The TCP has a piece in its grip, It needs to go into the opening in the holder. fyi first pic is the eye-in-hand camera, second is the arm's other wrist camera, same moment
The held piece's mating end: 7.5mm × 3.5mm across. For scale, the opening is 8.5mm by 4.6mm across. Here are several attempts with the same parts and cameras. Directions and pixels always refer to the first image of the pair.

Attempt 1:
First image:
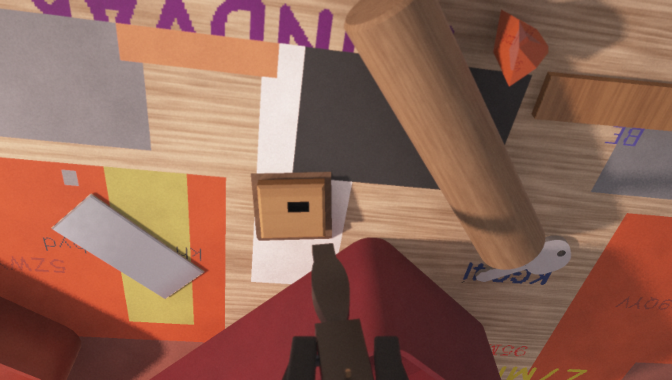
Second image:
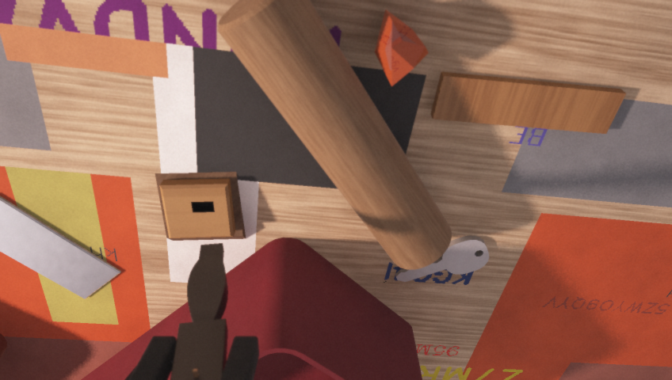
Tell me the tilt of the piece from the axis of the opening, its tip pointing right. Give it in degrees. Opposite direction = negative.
-6

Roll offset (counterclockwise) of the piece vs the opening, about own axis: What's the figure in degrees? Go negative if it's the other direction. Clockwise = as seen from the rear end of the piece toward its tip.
0

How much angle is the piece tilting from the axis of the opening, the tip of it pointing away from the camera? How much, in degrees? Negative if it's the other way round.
-7

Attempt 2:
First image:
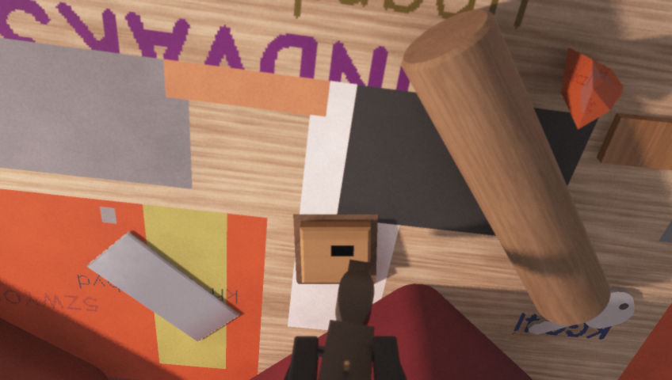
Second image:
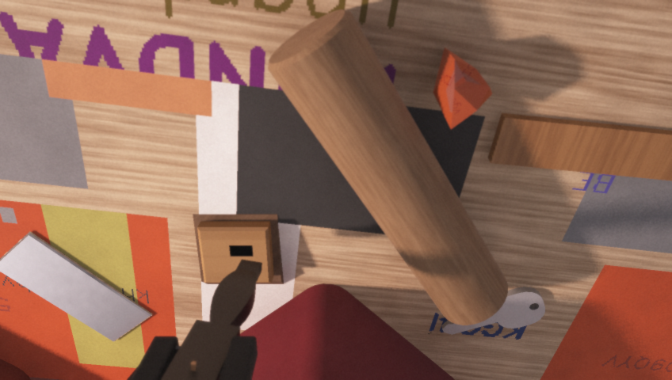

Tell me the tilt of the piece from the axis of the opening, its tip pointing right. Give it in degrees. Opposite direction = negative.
+5

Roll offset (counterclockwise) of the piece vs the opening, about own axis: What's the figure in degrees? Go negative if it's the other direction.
-7

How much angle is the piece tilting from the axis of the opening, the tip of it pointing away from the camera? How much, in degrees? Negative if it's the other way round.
0

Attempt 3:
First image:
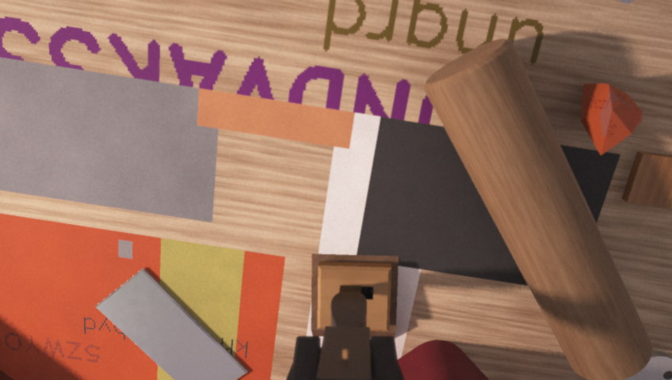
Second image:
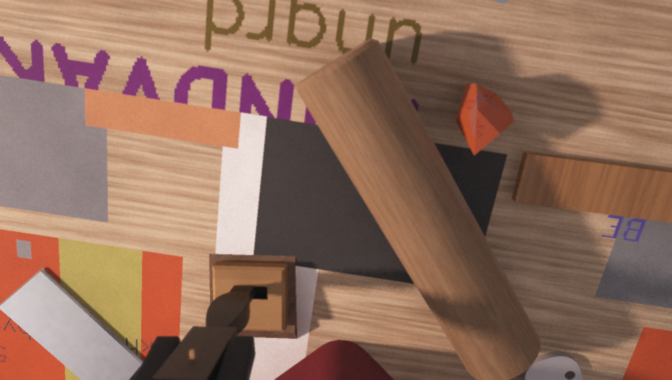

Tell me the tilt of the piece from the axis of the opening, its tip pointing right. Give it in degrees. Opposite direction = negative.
0

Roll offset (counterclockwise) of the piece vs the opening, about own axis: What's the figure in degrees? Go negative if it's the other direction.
+1

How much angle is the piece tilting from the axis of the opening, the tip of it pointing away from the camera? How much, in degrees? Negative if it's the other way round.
-1
